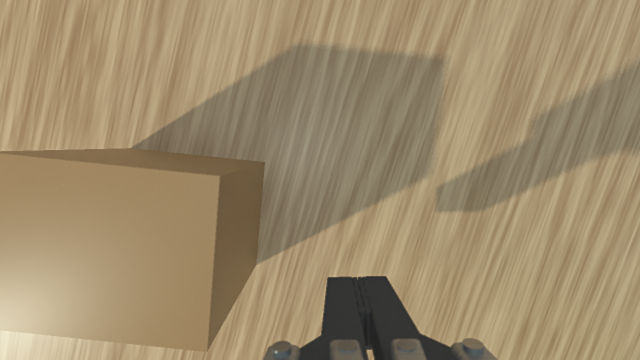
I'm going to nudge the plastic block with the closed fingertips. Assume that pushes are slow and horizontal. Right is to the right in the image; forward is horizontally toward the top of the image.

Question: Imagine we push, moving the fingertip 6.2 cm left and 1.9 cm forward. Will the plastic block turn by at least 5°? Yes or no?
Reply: No

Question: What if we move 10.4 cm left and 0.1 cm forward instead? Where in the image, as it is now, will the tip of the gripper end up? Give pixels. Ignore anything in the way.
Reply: [80, 287]

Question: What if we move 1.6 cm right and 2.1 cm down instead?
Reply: [390, 271]

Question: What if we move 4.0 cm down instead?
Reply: [349, 257]

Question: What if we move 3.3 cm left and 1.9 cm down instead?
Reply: [275, 272]

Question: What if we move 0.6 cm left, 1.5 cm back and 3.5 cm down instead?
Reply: [337, 290]

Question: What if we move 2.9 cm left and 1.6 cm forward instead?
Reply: [277, 249]
